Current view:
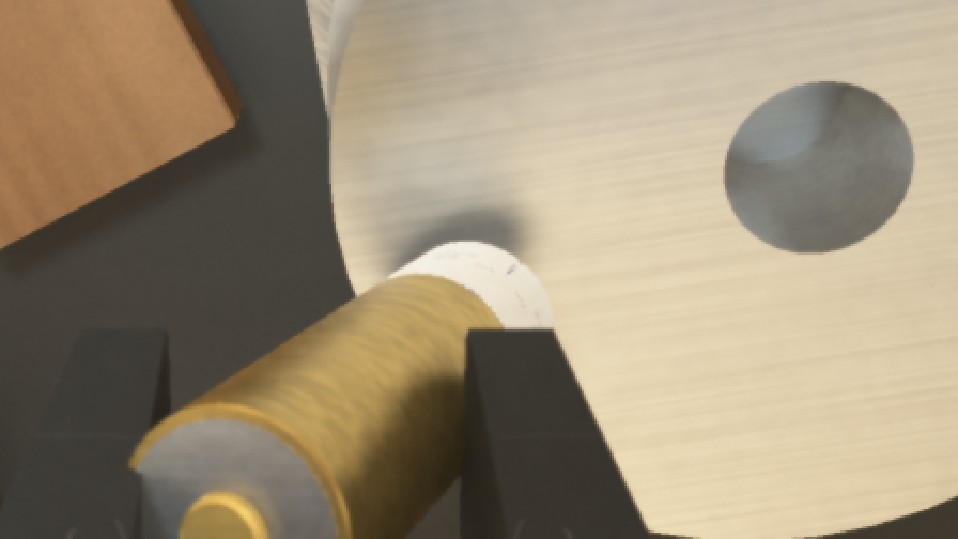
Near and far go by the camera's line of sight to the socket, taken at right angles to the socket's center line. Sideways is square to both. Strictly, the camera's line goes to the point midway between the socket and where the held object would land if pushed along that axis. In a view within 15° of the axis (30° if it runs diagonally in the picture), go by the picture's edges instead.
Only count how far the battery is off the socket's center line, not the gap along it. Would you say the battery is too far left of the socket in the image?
Yes
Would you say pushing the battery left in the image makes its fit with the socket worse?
Yes
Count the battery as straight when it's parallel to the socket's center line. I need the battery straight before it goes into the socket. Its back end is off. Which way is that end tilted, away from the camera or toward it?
Toward the camera.
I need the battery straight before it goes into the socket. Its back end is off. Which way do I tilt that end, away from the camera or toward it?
Away from the camera.
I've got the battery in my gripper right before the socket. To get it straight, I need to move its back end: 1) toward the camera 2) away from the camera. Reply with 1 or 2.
2
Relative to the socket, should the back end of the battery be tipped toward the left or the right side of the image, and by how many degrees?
Toward the right side, 13 degrees
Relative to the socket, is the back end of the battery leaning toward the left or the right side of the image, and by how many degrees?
Toward the left side, 13 degrees
